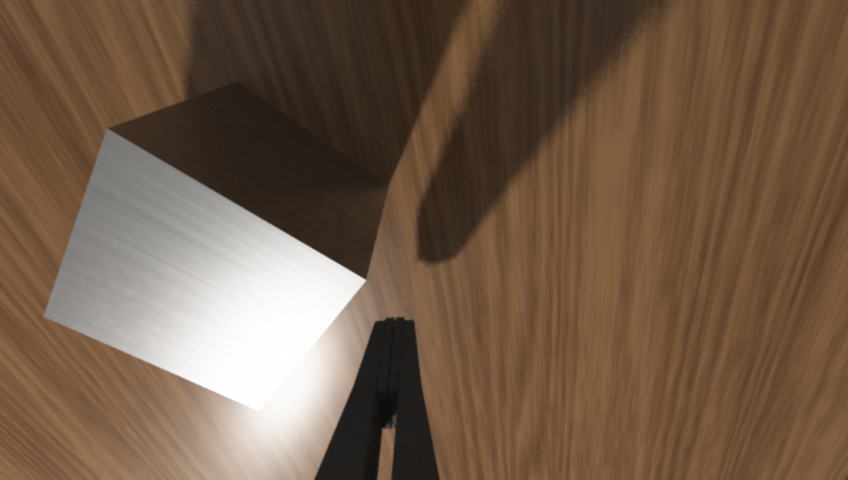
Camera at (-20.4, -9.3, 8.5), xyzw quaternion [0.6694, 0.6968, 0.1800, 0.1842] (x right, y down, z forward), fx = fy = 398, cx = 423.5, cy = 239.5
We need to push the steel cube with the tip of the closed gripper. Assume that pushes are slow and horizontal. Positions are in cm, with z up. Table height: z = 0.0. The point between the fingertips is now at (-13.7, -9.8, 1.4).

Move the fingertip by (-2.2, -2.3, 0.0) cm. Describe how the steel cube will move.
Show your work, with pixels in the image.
The push goes from (397, 336) to (289, 252).
In the image, it goes mostly left.
The center of mass is at (247, 239). Projected to the push's height, it's at (255, 229).
The push's line passes through the center of mass.
Pushing left, through the center of mass, slides it with almost no turn.
Answer: It slides along with almost no turn.

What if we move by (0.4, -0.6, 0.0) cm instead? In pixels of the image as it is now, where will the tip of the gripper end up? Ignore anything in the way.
(373, 347)

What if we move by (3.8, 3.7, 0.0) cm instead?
(527, 440)

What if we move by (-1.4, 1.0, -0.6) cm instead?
(440, 276)

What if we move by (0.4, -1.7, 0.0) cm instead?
(329, 347)
